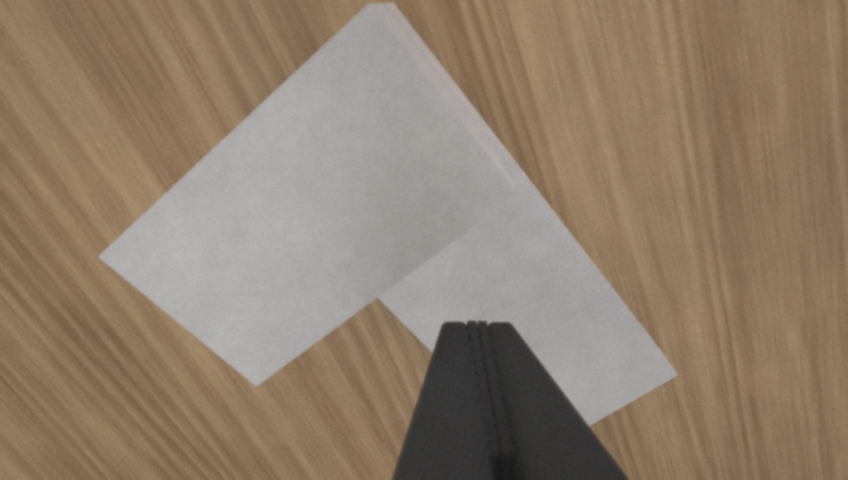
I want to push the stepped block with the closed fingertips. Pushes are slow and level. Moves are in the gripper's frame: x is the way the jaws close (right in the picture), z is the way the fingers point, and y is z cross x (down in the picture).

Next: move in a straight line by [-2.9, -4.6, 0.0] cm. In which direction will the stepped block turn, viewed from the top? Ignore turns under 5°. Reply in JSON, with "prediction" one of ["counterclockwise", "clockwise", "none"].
{"prediction": "none"}
